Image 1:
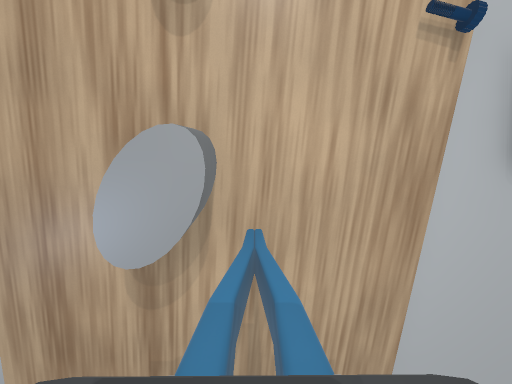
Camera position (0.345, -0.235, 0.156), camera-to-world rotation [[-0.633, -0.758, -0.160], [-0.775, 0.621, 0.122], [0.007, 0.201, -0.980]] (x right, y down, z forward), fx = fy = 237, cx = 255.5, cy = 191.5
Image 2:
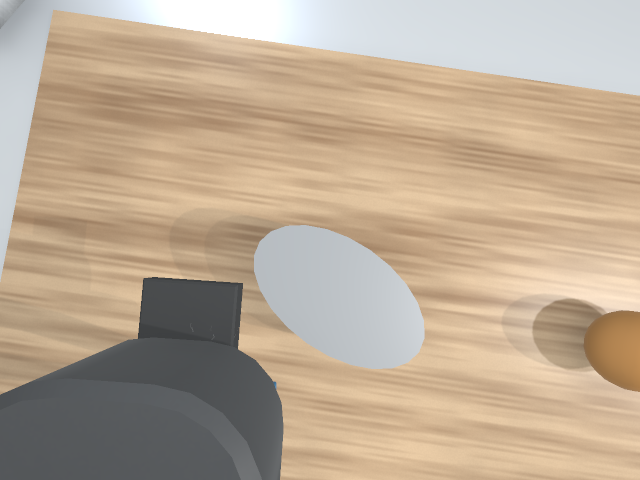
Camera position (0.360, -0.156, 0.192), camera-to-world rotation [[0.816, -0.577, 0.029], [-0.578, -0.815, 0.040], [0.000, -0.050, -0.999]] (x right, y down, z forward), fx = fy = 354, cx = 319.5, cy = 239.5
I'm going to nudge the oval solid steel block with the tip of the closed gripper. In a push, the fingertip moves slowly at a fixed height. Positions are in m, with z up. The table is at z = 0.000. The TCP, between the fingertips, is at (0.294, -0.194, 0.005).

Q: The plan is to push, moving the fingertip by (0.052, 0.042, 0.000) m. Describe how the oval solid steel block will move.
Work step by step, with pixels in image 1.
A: The push goes from (254, 242) to (154, 223).
In image 1, it goes mostly left.
The center of mass is at (161, 193). Projected to the push's height, it's at (169, 189).
The push's line passes below the center of mass.
Pushing left, below the center of mass, turns it clockwise.
Answer: It slides, and turns clockwise by about 40° (seen from above).
